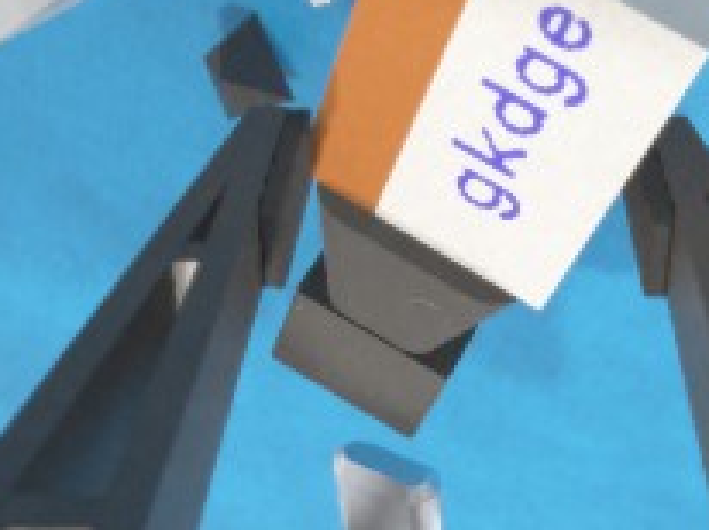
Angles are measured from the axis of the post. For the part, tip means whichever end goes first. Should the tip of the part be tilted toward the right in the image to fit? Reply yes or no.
yes
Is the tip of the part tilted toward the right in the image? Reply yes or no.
no
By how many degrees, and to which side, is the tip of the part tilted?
18° to the left
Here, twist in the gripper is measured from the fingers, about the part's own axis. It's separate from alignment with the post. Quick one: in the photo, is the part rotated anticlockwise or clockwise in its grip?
It's rotated clockwise in its grip.
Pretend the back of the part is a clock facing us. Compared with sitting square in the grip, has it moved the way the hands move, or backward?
It has moved the way the hands move, 23°.
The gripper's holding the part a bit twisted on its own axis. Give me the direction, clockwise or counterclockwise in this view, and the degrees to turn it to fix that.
Counterclockwise, 23°
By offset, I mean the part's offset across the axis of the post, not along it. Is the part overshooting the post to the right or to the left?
left
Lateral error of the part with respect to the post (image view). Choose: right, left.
Left
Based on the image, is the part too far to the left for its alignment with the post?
Yes
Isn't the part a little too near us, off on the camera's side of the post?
No
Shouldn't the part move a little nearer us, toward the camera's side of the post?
Yes
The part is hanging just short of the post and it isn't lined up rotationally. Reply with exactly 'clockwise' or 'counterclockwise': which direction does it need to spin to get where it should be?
clockwise
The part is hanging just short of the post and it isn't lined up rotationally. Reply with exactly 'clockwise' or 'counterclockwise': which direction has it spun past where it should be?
counterclockwise
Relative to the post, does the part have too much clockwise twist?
No.
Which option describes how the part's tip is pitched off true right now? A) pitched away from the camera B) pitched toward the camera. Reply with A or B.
A
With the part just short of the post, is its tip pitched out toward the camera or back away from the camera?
Back away from the camera
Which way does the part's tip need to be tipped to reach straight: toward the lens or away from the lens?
Toward the lens, by 15°.
